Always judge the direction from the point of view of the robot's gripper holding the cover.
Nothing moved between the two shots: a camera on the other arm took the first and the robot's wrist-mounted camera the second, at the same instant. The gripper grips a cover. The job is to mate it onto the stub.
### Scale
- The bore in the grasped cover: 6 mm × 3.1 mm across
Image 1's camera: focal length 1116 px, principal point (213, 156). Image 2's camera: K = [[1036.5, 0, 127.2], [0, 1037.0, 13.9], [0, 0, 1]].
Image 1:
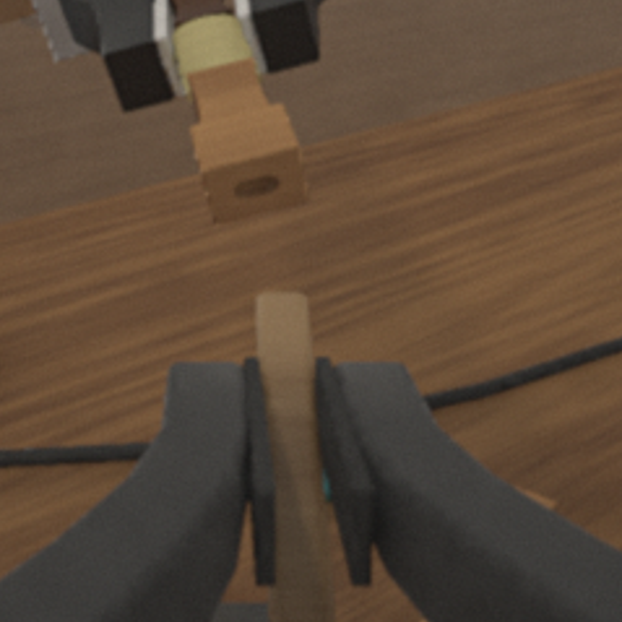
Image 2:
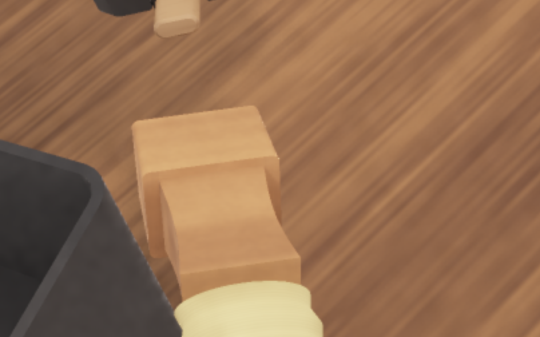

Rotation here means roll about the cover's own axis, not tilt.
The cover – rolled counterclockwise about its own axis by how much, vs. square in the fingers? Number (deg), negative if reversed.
5
